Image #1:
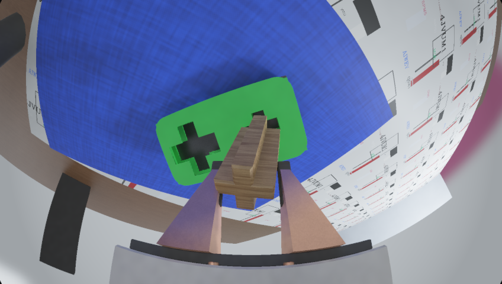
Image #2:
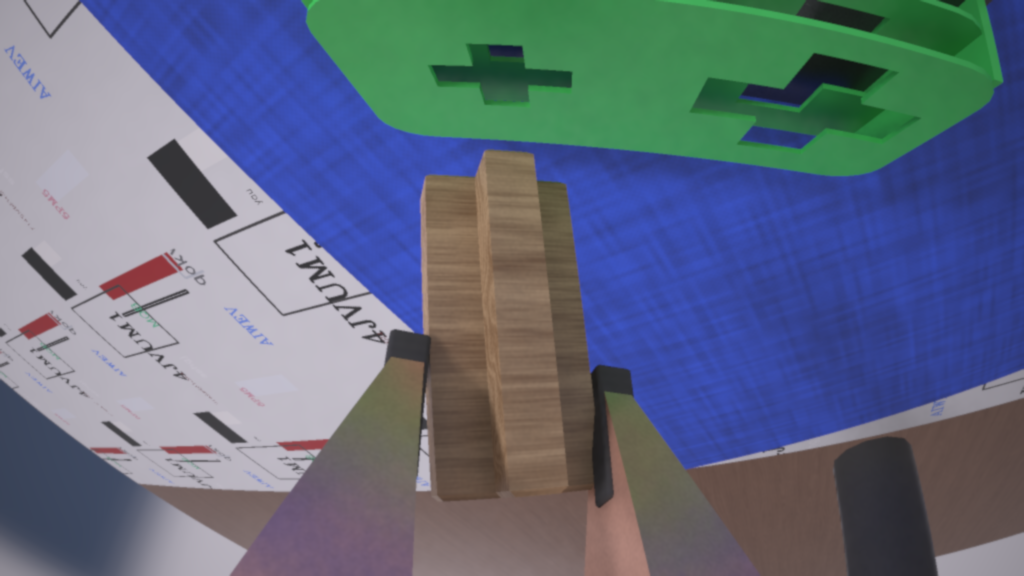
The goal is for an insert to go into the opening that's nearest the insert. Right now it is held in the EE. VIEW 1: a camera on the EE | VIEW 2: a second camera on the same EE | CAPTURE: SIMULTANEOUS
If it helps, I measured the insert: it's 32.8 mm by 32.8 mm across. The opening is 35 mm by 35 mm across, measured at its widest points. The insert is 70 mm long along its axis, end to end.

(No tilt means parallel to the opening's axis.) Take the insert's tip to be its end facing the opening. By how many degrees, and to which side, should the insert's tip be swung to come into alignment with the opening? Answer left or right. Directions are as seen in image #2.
9 degrees, right

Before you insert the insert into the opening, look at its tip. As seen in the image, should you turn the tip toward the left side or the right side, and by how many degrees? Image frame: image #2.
The right side, 9 degrees

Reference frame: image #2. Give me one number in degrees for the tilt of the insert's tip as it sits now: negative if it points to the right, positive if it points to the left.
+9°

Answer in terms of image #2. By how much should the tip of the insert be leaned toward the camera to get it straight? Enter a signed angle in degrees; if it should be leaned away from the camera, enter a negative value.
16°

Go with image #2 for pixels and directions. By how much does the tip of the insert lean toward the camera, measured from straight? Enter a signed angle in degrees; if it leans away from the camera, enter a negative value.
-16°

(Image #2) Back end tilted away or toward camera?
toward

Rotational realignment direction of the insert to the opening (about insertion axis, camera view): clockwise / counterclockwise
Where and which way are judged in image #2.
counterclockwise

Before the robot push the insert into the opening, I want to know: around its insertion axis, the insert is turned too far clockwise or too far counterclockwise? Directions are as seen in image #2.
Too far clockwise

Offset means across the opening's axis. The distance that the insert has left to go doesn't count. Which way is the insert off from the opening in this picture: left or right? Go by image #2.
right

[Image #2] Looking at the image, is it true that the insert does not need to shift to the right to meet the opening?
Yes

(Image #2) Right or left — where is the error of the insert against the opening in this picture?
Right
